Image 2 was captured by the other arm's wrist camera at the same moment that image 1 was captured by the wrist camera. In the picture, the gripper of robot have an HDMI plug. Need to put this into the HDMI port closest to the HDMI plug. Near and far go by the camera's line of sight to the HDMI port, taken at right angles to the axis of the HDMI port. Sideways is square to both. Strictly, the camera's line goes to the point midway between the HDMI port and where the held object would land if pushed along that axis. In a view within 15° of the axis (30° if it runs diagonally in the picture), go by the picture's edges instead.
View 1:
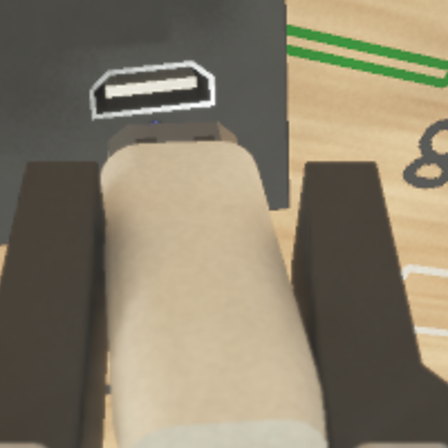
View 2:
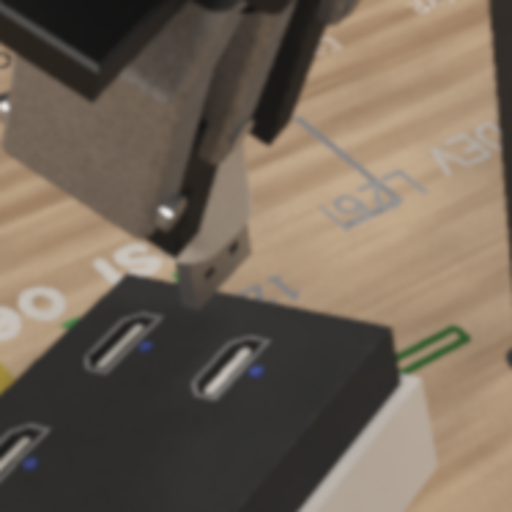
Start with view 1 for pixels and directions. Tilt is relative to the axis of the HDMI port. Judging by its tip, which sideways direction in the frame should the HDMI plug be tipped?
Left

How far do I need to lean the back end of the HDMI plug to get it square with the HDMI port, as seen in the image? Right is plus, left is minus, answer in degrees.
6°

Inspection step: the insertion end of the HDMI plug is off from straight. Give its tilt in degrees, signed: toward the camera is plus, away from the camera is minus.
5°

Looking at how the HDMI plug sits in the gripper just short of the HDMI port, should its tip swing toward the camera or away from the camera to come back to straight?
Its tip should swing 5° away from the camera.

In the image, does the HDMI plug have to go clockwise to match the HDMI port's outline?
No.

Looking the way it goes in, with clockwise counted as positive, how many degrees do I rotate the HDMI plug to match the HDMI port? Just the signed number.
-3

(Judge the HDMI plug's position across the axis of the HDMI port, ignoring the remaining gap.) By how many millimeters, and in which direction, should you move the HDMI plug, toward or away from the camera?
0.8 mm toward the camera

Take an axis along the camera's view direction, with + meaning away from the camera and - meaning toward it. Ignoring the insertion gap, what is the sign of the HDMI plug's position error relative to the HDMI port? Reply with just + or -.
+
